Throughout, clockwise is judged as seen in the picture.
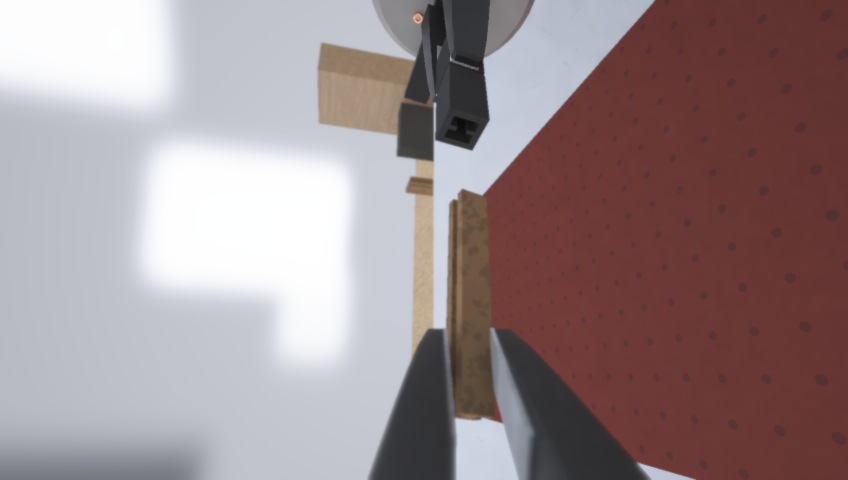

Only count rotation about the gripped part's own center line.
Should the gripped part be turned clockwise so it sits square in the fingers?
no
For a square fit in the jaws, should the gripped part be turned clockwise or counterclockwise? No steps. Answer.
counterclockwise
